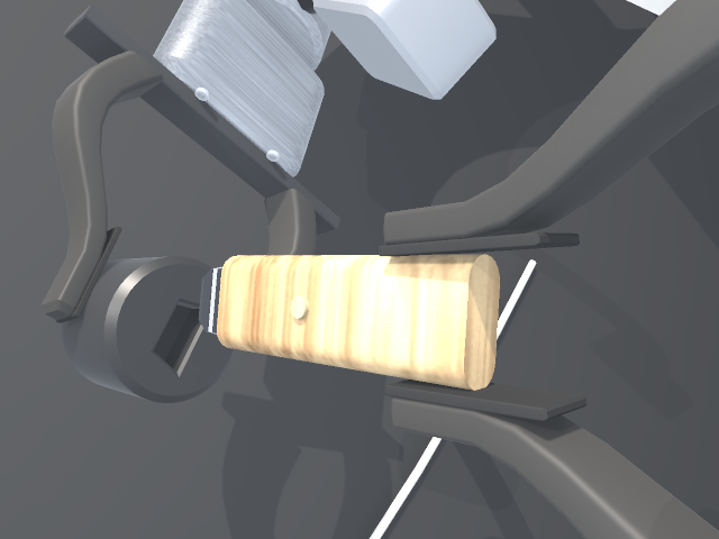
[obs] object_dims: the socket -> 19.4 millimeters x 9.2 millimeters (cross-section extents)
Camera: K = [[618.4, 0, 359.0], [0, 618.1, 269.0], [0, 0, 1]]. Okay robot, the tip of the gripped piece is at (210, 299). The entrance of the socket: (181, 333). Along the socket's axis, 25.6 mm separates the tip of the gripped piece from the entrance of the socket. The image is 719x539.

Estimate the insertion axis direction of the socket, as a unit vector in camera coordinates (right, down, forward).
[-0.70, 0.01, 0.72]
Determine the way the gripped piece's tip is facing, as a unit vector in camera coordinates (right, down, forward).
[-0.72, -0.01, 0.69]
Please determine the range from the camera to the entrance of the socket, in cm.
17.7 cm
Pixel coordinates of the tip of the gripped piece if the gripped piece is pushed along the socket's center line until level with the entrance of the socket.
(160, 297)
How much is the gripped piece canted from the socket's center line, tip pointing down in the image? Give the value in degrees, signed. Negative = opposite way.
-1
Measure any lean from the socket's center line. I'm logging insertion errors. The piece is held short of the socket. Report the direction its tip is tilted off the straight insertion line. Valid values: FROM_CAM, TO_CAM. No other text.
TO_CAM
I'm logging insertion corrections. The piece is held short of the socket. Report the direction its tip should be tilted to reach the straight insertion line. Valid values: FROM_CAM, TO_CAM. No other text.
FROM_CAM
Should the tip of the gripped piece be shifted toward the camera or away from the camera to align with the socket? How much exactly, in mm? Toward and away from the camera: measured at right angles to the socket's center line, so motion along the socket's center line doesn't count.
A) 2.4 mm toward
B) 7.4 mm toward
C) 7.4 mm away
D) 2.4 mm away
C
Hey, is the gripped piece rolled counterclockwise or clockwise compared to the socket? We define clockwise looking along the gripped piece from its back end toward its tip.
counterclockwise
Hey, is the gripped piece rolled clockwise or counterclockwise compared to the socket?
counterclockwise
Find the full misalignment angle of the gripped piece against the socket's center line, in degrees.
2°
